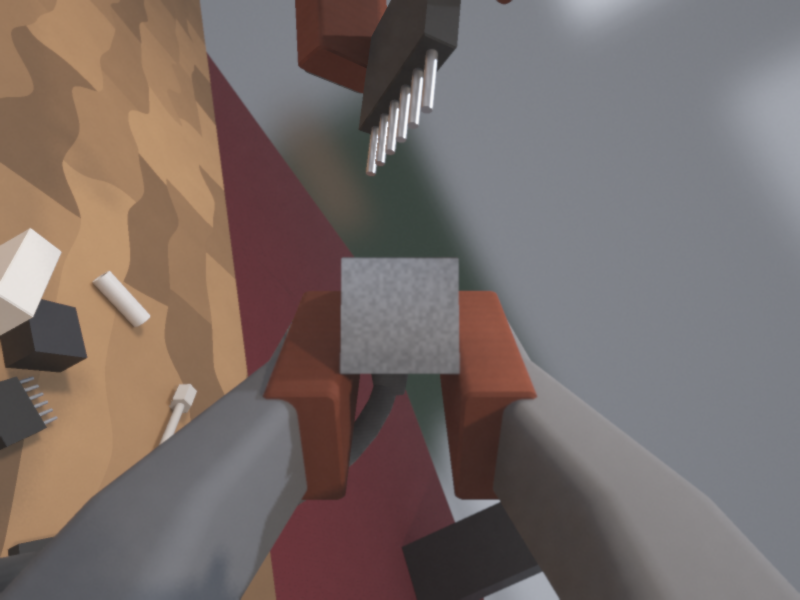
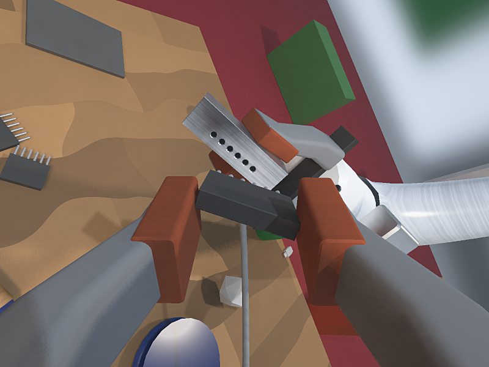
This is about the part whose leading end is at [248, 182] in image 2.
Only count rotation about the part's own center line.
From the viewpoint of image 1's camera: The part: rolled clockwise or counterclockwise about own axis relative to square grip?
Counterclockwise

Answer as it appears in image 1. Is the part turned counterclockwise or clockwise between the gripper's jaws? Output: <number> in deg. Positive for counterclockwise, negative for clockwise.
19

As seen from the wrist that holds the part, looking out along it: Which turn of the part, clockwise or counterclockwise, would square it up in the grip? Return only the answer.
Counterclockwise

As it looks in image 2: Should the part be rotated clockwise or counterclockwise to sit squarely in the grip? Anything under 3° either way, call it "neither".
Counterclockwise
